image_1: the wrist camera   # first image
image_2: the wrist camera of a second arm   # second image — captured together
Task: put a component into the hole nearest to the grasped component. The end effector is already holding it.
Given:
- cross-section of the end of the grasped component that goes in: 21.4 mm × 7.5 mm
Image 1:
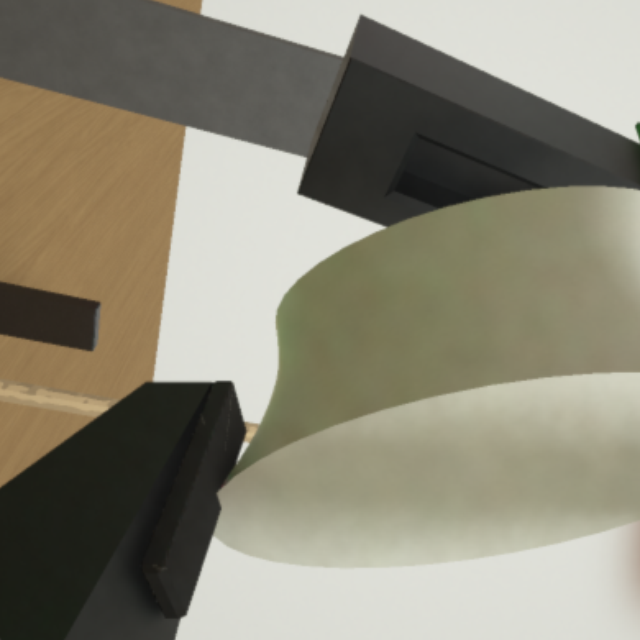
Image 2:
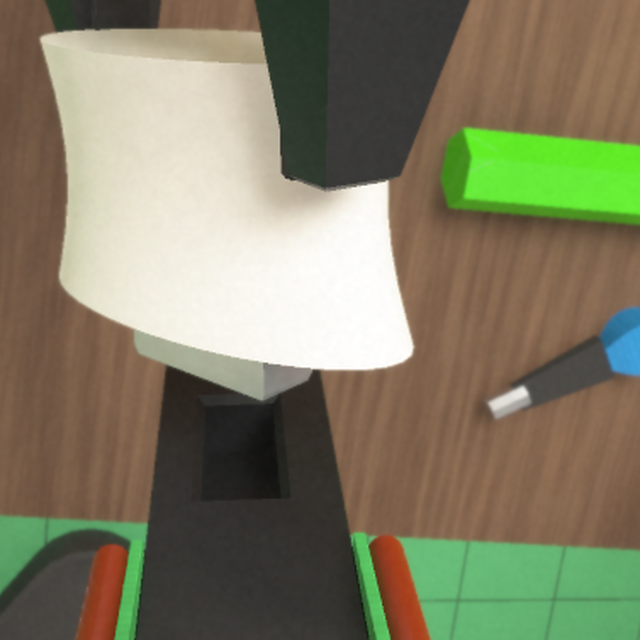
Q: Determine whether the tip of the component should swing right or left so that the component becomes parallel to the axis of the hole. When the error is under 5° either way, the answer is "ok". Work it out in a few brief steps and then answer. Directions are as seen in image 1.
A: Tip at x=477, y=248
30 mm back along its center line: x=477, y=426
If it were straight, that would be at x=492, y=429
The difference has a component of 14.6 px left
At about 10.58 px/mm, that's 14.6 / 10.58 = 1.4 mm
Its back end leans asin(1.4 / 30) = 3° that way, so its tip points right
Final answer: ok

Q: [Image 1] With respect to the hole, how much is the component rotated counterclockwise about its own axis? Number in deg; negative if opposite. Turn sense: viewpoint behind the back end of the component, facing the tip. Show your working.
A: Across its tip, its midline runs from x=402, y=268 to x=555, y=228
Matched to the hole, that would run from x=402, y=218 to x=546, y=277
So it's rolled about 44° counterclockwise
Final answer: 44

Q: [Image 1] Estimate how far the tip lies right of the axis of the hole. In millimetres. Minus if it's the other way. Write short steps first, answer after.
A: Tip at x=477, y=248, hole at x=482, y=199
Gap along the axis ≈ 9.4 mm
Pushed straight in, it lands at x=473, y=209
Its miss has a component of 10.1 px left
Scale that way ≈ 7.35 px/mm
Offset = 10.1 / 7.35 = 1.4 mm
Final answer: -1.4

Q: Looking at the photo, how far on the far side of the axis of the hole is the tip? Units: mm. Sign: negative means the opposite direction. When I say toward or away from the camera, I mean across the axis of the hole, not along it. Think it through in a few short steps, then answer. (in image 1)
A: Image 1: tip at x=477, y=248, hole at x=482, y=199
Image 2: tip at x=220, y=366, hole at x=239, y=442
Let g be the gap along the axis, d the offset away from image 1's camera, and s the offset to the right in image 1
s ≈ -1.4 mm
In image 1 it looks 6.0 mm out along the axis: 0.52 g + 0.86 d + 0.01 s = 6.0
In image 2 it looks 8.5 mm out along the axis: 0.87 g - 0.25 d - 0.42 s = 8.5
Solving: g = 9.5 mm, d = 1.3 mm
Final answer: 1.3

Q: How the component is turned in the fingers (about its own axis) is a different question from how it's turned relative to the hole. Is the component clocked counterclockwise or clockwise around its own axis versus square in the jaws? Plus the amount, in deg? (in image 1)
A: 18° counterclockwise

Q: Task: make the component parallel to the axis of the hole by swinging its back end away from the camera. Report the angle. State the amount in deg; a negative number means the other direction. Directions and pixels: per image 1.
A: 1
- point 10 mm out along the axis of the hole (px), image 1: x=487, y=241
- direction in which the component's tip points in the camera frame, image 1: [0.00, -0.61, 0.79]
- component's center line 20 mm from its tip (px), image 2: x=212, y=195
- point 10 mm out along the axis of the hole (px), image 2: x=236, y=363
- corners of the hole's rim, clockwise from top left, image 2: x=204, y=398, x=272, y=396, x=281, y=493, x=200, y=496
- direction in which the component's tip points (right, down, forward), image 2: [0.04, 0.97, 0.25]
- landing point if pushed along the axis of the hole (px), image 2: x=223, y=440
